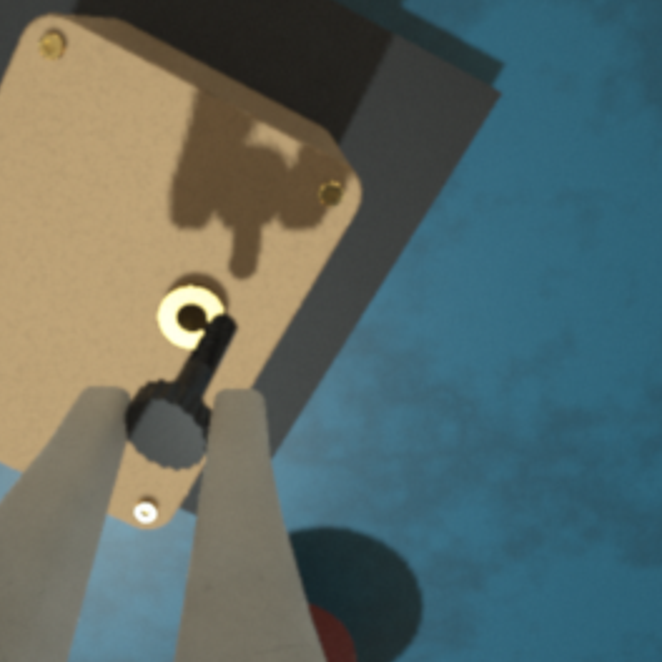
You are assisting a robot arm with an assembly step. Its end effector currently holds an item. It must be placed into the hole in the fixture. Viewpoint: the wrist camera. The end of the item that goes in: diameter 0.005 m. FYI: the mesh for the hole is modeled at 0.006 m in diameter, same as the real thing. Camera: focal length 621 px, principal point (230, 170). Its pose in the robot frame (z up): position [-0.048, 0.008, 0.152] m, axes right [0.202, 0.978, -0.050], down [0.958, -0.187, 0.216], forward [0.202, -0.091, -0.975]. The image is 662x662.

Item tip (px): (224, 324)
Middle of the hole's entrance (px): (191, 317)
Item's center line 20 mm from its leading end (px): (177, 409)
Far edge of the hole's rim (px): (188, 333)
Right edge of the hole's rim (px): (208, 321)
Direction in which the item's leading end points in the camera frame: [0.31, -0.37, 0.88]
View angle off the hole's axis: 27°
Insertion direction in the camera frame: [0.05, -0.22, 0.98]
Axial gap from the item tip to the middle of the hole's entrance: 6 mm
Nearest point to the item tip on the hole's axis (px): (187, 334)
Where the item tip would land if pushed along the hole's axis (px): (226, 308)
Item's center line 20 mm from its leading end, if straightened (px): (215, 393)
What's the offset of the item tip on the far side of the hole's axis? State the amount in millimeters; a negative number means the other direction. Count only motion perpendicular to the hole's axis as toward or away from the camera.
-3
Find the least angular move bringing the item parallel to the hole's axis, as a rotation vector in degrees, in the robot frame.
[-17, -6, 0]
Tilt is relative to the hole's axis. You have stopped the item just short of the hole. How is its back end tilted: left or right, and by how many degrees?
Left, 13°
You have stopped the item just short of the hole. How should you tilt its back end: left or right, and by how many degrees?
Right, 13°
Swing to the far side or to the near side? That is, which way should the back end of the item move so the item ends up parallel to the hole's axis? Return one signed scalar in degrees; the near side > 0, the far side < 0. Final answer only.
13
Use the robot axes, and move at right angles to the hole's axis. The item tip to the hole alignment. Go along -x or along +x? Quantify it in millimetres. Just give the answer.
+x, 1 mm
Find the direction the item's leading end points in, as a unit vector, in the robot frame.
[-0.11, 0.29, -0.95]
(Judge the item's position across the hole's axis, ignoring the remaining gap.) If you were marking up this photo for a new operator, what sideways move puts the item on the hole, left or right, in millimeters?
Left, 6 mm
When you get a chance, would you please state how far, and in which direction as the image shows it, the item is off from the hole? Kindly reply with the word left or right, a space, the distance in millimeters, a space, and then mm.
right 6 mm
